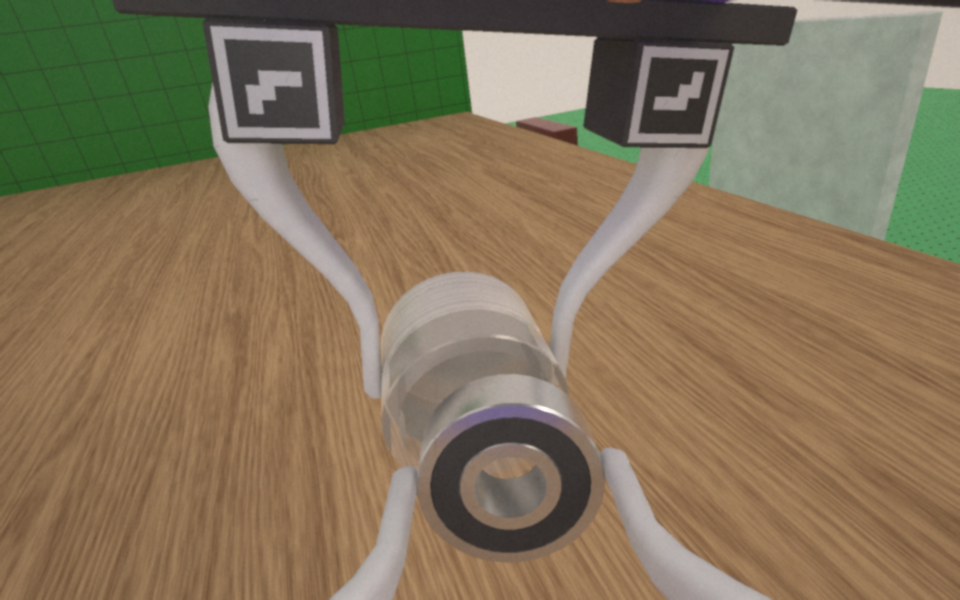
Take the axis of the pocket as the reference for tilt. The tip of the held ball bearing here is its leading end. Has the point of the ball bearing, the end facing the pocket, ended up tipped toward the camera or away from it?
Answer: Away from it
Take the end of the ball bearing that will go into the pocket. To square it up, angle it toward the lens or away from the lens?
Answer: Toward the lens
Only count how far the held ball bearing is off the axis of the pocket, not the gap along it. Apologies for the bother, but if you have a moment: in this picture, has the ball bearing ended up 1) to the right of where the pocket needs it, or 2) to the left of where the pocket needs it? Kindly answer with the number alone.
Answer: 1
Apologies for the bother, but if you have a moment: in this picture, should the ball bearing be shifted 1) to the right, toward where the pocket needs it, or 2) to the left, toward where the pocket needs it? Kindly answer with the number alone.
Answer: 2
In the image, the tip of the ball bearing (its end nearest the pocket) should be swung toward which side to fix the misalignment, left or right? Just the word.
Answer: left
